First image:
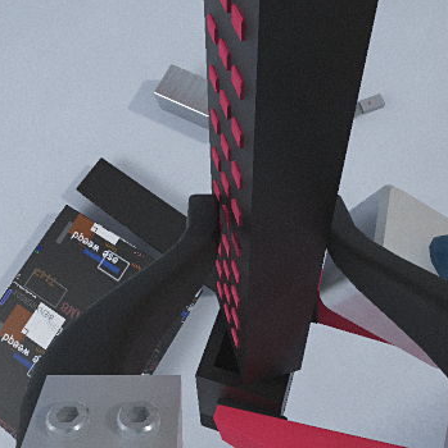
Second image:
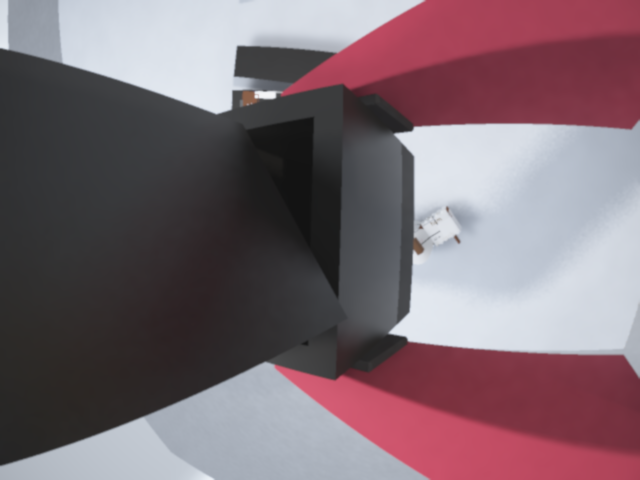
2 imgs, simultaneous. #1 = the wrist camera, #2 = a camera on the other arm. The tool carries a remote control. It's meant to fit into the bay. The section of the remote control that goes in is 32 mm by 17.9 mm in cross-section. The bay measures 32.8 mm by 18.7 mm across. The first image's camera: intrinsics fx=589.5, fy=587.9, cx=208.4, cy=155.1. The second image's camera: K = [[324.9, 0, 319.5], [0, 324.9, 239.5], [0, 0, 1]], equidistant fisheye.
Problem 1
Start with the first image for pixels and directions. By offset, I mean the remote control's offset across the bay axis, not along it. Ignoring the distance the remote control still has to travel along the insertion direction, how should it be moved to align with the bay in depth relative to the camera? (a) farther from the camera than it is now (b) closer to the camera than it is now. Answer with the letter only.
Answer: a

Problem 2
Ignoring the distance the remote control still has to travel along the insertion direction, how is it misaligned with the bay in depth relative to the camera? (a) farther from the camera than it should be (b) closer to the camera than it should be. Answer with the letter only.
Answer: b

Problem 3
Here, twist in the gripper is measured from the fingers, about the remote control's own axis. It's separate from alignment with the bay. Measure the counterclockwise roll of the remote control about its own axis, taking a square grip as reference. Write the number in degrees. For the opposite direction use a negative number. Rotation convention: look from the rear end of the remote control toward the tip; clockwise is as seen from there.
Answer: 15

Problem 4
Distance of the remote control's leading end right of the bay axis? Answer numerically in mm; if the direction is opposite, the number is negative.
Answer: -0.2

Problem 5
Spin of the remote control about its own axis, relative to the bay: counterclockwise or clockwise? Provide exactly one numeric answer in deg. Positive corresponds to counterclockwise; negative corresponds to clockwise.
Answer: 34
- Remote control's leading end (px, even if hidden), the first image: (256,331)
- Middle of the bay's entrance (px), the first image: (256,328)
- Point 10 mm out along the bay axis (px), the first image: (257,313)
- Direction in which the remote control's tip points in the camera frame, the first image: [0.03, 0.68, 0.74]
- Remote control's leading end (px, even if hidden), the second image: (249,244)
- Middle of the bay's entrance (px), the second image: (257,230)
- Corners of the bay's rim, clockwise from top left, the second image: (220,135), (314,116), (308,346), (216,323)
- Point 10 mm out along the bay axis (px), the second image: (209,229)
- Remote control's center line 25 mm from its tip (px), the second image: (83,250)
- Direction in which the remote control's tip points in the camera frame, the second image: [0.48, -0.01, 0.88]
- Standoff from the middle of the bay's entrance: 2.1 mm
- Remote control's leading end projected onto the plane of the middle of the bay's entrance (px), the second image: (258,244)
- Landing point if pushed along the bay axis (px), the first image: (255,334)
